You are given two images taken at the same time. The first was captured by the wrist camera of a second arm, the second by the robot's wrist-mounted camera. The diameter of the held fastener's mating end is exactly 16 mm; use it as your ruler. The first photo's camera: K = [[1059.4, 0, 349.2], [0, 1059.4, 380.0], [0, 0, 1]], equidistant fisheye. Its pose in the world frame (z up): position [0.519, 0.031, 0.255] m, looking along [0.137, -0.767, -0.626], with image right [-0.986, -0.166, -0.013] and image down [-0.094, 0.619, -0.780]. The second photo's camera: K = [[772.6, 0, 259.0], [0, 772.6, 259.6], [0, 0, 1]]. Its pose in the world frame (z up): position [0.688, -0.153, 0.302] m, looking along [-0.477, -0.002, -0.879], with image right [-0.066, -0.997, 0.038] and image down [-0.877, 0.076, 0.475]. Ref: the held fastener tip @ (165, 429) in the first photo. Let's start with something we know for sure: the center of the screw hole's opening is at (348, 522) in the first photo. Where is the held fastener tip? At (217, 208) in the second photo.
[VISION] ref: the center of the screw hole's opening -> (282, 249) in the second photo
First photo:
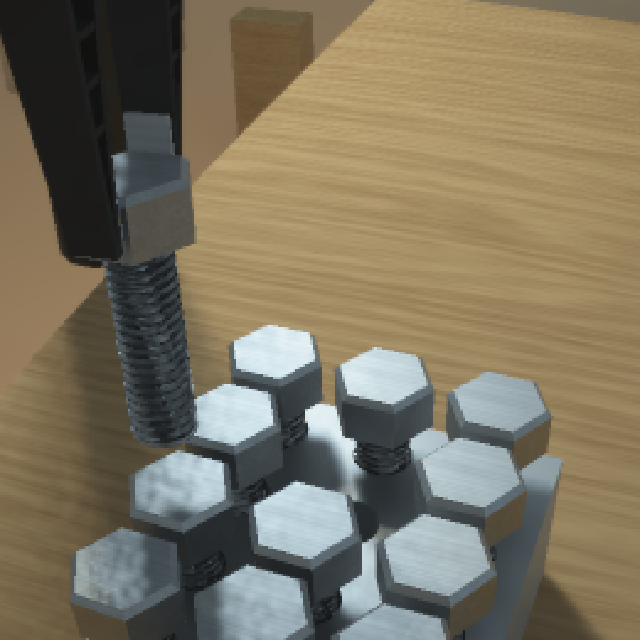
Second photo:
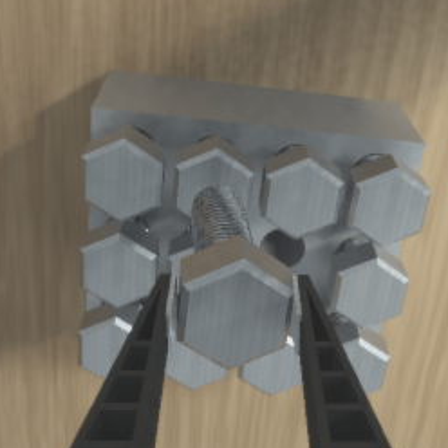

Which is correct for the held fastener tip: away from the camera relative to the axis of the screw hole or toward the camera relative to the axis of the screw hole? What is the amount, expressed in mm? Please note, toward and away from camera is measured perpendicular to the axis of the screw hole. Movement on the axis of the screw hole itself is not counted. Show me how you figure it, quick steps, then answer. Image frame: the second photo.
The second photo: tip at (217, 208), screw hole at (282, 249)
The first photo: tip at (165, 429), screw hole at (348, 522)
Let g be the gap along the axis, d the offset away from the second photo's camera, and s the offset to the right in the second photo
s ≈ -20.2 mm
In the second photo it looks -14.4 mm out along the axis: 0.47 g + 0.88 d + 0.07 s = -14.4
In the first photo it looks 22.3 mm out along the axis: 0.69 g - 0.14 d + 0.71 s = 22.3
Solving: g = 45.2 mm, d = -38.9 mm
So: 38.9 mm toward

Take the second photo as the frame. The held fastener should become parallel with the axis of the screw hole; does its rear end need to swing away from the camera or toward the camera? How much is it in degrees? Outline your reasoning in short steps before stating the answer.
If it were straight, the held fastener would be seen about 25° from end-on
It's seen about 23° from end-on
Its rear end leans 25 - 23 = 2° toward the camera, so its tip points away from the camera
So: 2° away

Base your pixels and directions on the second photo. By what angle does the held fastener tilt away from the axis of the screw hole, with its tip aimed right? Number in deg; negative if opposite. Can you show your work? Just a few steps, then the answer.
Tip at (217, 208)
50 mm back along its center line: (230, 288)
If it were straight, that would be at (215, 296)
The difference has a component of 16.1 px right
At about 4.22 px/mm, that's 16.1 / 4.22 = 3.8 mm
Its rear end leans asin(3.8 / 50) = 4° that way, so its tip points left
So: -4
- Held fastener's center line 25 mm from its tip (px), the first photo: (151, 338)
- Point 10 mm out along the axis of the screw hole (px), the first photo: (347, 496)
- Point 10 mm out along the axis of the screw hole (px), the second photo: (283, 261)
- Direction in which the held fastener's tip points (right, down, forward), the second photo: [-0.11, -0.44, 0.89]
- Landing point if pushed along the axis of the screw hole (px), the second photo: (218, 153)
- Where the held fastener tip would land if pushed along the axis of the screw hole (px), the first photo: (188, 559)

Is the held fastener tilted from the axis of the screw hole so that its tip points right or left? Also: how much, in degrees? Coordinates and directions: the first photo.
0°
